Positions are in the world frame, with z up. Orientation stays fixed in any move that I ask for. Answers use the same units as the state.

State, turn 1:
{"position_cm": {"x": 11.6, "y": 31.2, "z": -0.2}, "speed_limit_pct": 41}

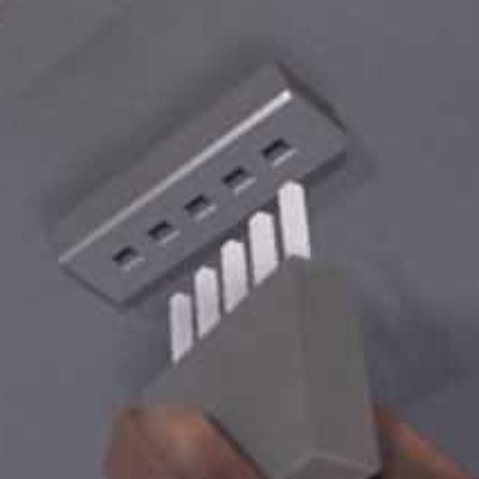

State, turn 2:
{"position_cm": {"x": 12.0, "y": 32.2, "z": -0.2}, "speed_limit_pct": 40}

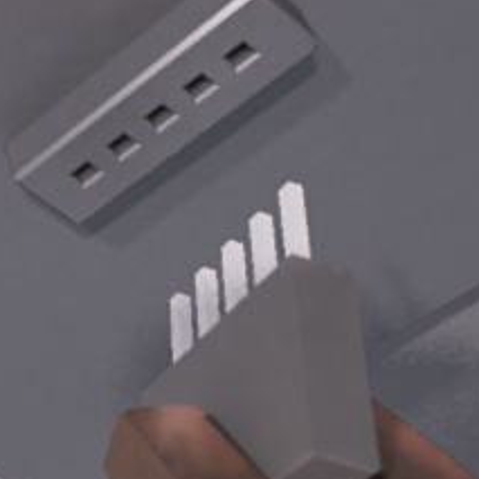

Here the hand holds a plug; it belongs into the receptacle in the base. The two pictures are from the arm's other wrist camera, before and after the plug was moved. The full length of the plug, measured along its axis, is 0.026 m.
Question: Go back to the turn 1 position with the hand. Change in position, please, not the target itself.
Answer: {"x": -0.4, "y": -1.0, "z": 0.0}
